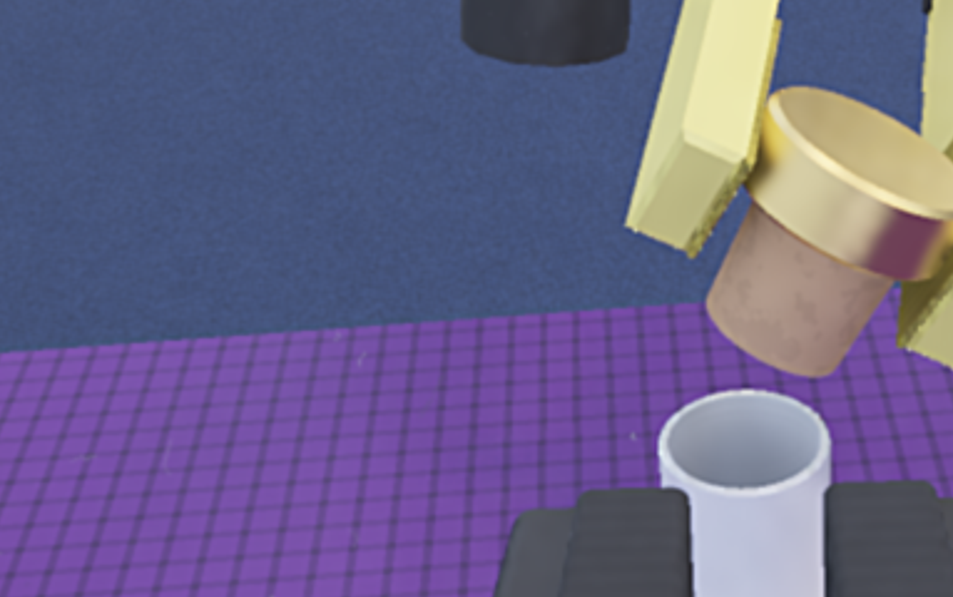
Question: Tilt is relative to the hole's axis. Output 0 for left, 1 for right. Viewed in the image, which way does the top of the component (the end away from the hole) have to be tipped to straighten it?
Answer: 0
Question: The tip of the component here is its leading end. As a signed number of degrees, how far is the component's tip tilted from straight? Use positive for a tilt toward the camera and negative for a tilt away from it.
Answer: +6°
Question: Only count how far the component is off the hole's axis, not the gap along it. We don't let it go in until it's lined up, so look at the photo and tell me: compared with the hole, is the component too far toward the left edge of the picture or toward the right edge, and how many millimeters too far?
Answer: Toward the right edge, 5 mm
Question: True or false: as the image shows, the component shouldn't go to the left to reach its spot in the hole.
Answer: False
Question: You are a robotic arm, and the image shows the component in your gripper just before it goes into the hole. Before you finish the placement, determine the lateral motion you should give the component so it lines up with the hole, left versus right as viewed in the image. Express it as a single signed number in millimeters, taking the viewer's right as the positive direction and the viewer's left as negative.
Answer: -5 mm
